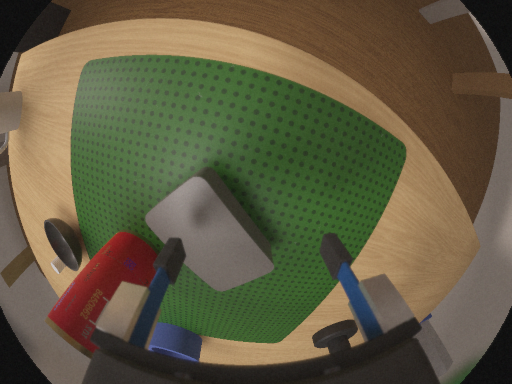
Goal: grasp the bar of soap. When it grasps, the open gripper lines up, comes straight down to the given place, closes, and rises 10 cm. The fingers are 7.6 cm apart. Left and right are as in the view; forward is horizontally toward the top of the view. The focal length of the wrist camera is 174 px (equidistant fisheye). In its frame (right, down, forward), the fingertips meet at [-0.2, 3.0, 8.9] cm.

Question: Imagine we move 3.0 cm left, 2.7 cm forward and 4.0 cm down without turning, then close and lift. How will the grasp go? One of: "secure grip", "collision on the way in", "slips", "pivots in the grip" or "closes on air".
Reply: slips

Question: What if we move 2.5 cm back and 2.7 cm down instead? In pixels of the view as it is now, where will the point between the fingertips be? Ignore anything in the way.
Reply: [252, 251]

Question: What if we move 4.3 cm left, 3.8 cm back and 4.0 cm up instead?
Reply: [176, 338]

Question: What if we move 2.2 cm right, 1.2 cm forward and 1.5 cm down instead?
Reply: [290, 214]

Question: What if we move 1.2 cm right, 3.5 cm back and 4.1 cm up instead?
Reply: [278, 344]

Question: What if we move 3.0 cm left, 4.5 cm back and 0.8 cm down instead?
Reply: [211, 286]

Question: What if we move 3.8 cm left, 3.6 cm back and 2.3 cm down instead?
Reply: [203, 264]

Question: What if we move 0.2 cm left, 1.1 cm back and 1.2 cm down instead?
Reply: [248, 249]
